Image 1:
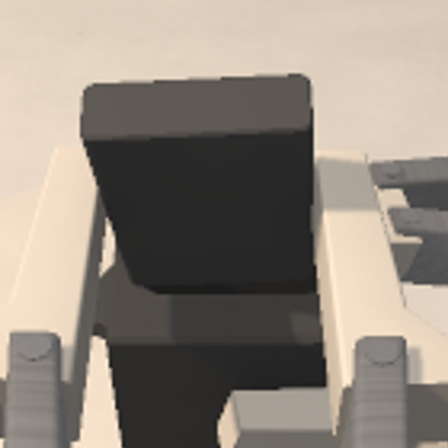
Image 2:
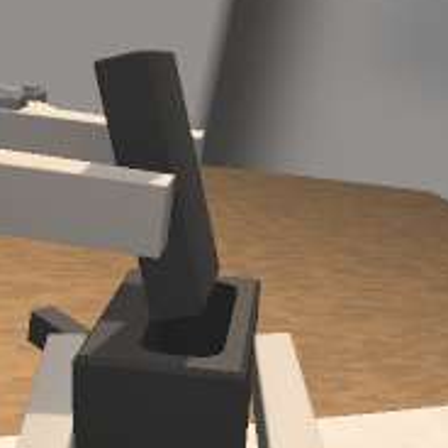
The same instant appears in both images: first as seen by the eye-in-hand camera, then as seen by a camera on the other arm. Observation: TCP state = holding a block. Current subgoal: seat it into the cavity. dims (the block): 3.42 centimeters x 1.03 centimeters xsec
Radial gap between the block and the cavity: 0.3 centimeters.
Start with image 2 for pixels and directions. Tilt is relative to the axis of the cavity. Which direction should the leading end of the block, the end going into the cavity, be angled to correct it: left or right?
left
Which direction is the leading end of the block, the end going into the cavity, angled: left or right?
right
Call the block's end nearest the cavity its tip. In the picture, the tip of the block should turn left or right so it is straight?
left
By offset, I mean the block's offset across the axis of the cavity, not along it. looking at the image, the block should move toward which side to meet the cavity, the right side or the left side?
the right side
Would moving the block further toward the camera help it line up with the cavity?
Yes
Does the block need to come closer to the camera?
Yes.
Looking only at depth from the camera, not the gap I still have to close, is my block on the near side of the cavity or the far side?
It's on the far side.
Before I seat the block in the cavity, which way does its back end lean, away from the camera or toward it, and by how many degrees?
Away from the camera, by 6 degrees.
